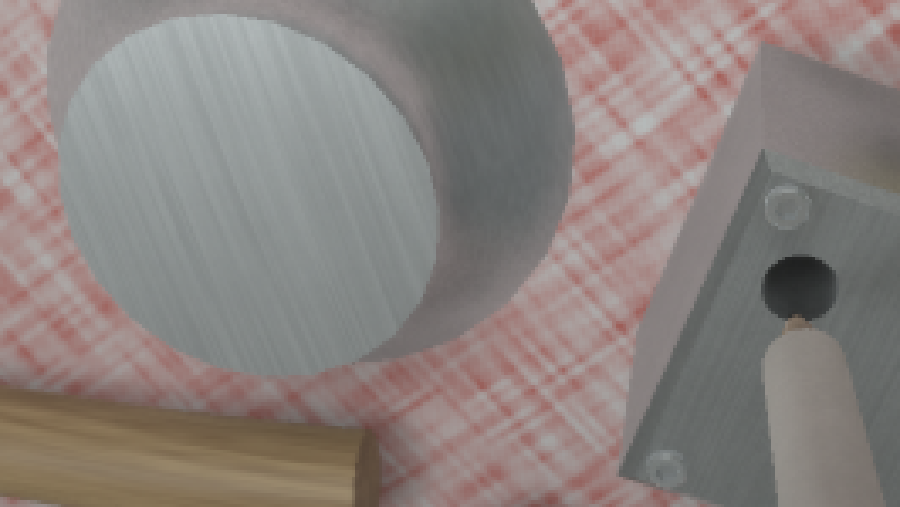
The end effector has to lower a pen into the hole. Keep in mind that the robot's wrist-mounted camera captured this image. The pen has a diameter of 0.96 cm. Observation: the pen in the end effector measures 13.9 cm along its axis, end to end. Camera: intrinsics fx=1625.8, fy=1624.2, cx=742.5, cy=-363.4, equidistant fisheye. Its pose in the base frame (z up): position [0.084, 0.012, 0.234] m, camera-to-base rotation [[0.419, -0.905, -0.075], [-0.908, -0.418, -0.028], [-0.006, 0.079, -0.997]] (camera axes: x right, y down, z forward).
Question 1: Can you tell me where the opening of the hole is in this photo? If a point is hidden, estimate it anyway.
(800, 288)
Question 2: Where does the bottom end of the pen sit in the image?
(794, 315)
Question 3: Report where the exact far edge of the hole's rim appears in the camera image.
(801, 321)
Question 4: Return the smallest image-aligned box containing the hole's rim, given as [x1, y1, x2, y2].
[761, 255, 838, 322]
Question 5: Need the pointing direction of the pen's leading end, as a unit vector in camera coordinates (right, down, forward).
[-0.03, 0.08, 1.00]
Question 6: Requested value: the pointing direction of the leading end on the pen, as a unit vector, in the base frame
[-0.16, -0.03, -0.99]
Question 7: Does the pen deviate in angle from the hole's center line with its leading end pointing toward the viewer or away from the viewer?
away
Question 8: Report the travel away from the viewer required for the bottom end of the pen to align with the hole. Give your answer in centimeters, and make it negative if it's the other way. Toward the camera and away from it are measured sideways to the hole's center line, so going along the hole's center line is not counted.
+0.05
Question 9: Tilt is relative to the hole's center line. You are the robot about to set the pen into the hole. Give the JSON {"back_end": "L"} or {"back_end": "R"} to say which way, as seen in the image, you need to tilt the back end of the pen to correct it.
{"back_end": "L"}
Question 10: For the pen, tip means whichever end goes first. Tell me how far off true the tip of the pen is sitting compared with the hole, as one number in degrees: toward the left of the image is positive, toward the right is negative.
3°
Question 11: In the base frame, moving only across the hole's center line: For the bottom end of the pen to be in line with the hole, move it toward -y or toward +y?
-y
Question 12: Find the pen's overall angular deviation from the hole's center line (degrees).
9°
